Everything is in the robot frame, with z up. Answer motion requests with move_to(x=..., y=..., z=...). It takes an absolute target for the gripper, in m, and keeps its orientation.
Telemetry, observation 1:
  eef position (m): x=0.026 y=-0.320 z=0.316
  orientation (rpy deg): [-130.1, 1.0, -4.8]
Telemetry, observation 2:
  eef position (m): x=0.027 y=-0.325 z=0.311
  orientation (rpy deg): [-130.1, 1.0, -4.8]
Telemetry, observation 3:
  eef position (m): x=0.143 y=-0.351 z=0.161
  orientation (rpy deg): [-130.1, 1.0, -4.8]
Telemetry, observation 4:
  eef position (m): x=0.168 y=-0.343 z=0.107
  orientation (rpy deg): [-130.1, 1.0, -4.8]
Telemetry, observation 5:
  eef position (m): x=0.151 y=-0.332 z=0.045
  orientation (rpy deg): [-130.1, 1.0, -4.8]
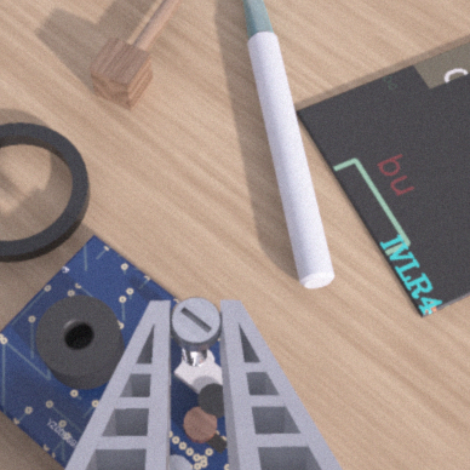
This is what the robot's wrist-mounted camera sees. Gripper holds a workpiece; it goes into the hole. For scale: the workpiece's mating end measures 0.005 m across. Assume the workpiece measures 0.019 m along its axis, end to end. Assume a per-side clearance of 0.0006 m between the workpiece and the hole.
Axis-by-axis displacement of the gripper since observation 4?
x=-0.017 y=0.011 z=-0.062
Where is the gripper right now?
x=0.151 y=-0.332 z=0.045
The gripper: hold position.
move_to(x=0.151, y=-0.332, z=0.045)
